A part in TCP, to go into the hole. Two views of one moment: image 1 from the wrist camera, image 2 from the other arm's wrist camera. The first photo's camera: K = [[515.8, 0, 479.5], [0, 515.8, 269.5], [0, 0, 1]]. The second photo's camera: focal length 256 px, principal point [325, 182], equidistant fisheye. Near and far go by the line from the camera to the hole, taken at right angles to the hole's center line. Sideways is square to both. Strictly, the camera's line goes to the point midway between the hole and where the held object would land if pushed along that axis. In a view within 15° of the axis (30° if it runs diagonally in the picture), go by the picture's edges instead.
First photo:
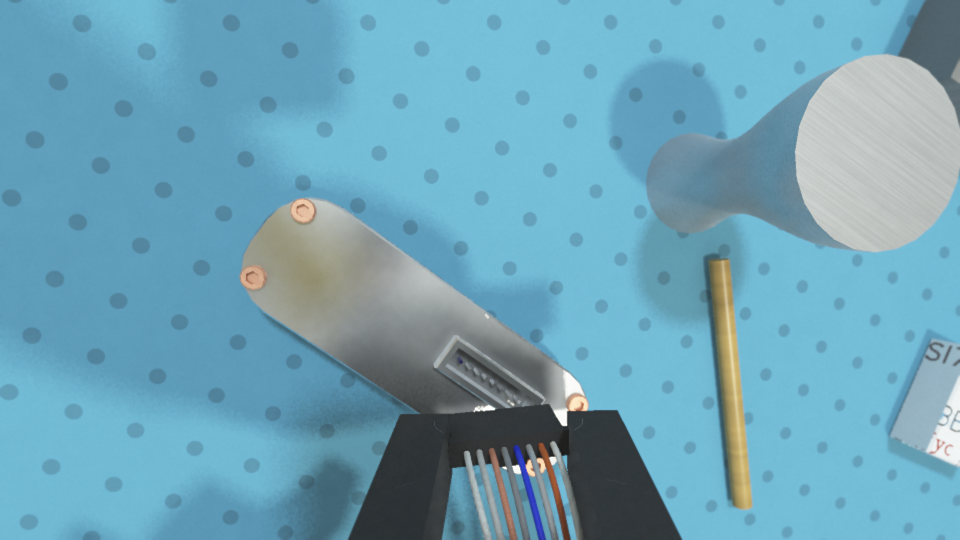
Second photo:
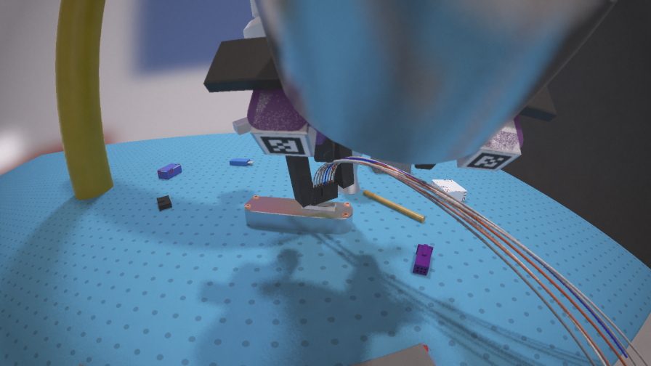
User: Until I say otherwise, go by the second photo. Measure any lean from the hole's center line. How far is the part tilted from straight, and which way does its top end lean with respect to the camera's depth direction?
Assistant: 5 degrees, top end toward the camera
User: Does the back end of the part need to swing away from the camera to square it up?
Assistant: Yes
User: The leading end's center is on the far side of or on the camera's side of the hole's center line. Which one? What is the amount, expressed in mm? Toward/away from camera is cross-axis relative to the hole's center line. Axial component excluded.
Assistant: 5.3 mm to the camera's side
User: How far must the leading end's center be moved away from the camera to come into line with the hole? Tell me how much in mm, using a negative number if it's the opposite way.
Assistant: 5.3
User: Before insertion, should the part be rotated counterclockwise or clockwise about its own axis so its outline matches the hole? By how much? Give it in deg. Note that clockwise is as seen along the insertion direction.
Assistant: 40° clockwise
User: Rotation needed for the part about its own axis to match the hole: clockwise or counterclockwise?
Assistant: clockwise
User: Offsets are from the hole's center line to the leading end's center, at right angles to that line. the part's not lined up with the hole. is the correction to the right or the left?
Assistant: to the left
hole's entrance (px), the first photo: [491, 384]
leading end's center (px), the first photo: [499, 418]
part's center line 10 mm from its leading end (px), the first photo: [506, 439]
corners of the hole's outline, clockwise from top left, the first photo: [458, 347], [536, 401], [523, 419], [445, 366]
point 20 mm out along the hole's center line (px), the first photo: [511, 414]
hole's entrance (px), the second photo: [319, 203]
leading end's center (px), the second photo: [323, 200]
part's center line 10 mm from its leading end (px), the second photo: [323, 189]
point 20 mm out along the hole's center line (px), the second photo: [319, 180]
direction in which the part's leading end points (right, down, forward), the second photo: [0.01, 0.89, 0.45]
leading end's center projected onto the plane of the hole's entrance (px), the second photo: [323, 206]
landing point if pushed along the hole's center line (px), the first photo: [494, 410]
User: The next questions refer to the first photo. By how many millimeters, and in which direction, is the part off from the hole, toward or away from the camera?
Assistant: 6.0 mm away from the camera
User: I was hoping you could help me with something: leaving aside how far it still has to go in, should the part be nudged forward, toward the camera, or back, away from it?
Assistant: forward
